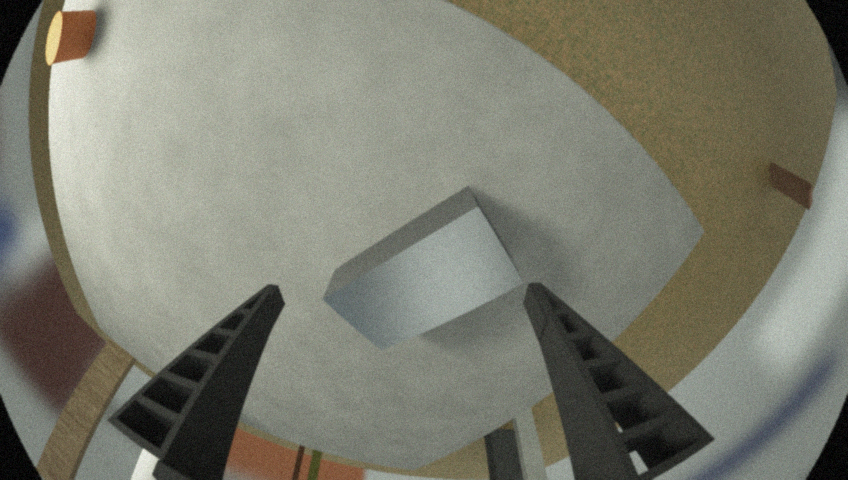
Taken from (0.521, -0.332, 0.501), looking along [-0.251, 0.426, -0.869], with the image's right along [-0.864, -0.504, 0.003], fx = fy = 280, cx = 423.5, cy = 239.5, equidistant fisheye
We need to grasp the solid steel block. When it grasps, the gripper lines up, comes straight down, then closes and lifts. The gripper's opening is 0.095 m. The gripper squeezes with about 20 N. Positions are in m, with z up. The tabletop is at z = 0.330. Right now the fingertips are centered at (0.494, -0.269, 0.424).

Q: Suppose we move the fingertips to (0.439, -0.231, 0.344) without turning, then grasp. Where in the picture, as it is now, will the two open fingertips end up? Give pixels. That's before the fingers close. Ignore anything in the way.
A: (385, 287) and (513, 284)

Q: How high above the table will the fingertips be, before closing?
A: 0.014 m

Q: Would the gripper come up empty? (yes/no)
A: yes

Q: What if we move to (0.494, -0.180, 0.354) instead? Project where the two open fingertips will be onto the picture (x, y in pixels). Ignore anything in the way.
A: (294, 308) and (414, 311)

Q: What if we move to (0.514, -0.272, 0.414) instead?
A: (252, 254) and (484, 252)
